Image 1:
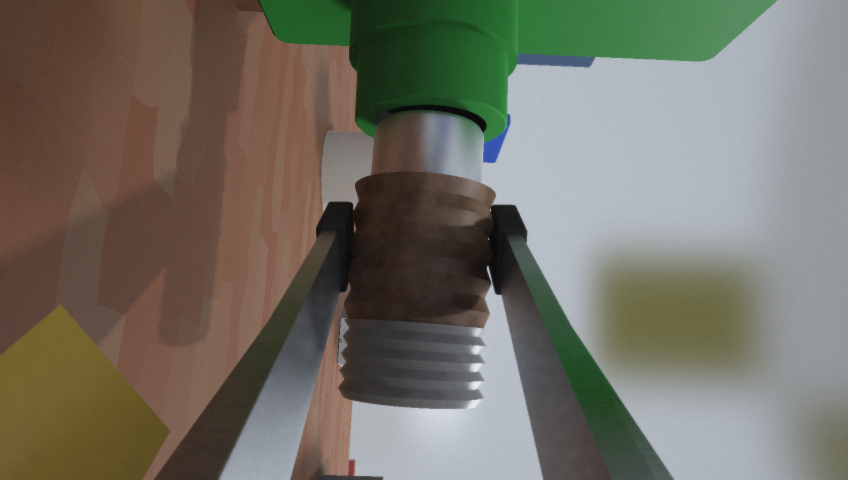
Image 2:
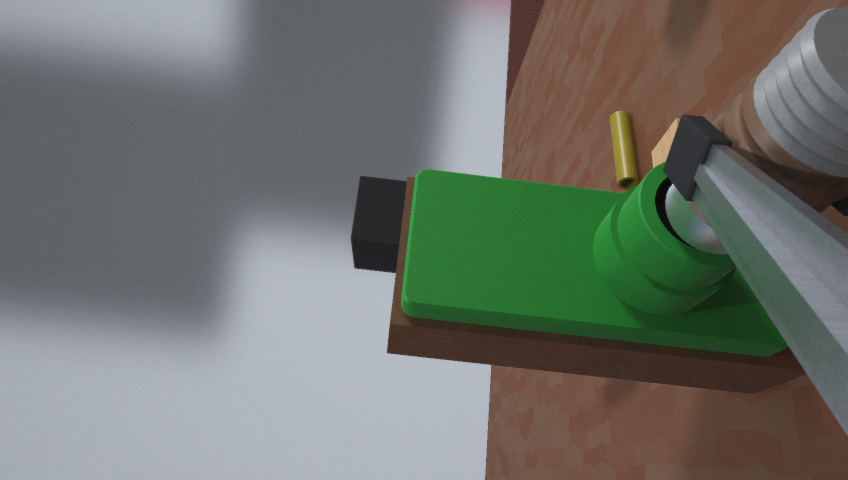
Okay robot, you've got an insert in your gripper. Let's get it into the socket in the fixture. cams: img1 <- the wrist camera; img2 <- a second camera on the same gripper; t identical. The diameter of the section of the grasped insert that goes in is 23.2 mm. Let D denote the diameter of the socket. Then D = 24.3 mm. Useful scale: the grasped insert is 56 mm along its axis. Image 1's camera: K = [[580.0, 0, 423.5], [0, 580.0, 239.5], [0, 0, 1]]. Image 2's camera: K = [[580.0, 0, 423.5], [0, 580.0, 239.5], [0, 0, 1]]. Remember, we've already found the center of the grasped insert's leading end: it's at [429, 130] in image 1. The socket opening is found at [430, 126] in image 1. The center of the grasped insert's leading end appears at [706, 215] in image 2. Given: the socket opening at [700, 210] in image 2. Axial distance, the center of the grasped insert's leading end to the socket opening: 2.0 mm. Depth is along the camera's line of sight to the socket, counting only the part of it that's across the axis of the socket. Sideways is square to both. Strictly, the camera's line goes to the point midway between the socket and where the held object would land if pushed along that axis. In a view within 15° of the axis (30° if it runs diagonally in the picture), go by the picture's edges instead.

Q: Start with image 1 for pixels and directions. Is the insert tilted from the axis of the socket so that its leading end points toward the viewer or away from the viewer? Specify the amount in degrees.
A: away, 1°

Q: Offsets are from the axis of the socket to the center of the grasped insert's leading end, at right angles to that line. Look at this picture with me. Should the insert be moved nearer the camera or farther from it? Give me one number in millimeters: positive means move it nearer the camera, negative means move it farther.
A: -2.6 mm

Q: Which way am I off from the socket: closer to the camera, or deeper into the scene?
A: Closer to the camera.

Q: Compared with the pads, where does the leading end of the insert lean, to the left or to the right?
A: right

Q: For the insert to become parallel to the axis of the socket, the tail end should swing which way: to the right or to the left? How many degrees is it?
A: right, 2°
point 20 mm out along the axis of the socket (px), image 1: [427, 216]
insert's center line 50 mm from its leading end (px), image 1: [412, 371]
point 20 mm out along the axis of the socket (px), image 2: [744, 166]
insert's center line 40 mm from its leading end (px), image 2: [821, 117]
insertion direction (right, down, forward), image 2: [-0.09, 0.46, 0.89]
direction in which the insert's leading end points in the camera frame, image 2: [-0.12, 0.44, 0.89]
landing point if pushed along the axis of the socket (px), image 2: [702, 218]
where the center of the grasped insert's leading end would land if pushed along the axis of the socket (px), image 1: [430, 121]
